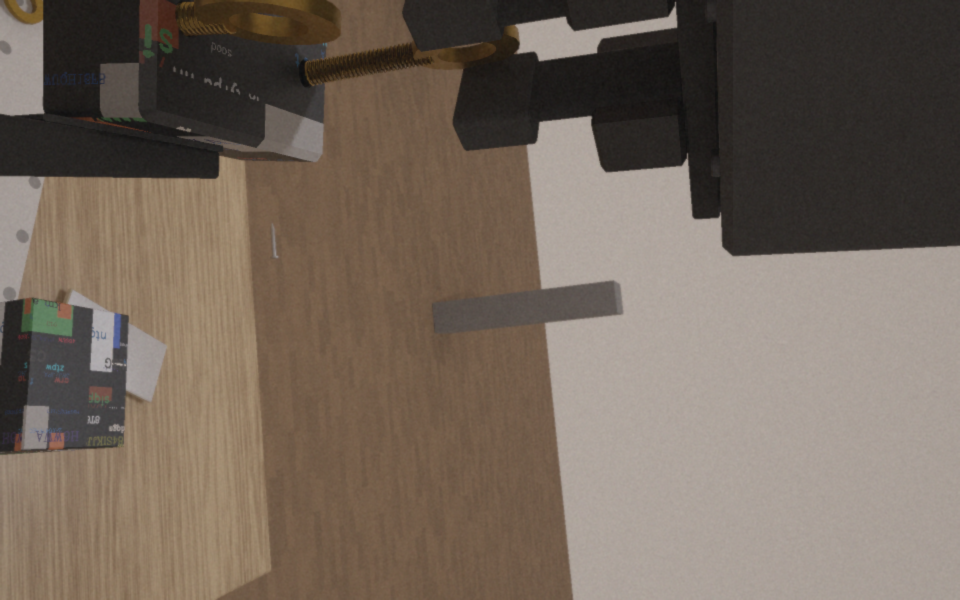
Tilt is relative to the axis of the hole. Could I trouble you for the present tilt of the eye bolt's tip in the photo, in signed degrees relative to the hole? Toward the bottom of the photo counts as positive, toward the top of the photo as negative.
+8.4°

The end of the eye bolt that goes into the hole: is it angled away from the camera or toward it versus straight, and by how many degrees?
Toward the camera, 10.4°
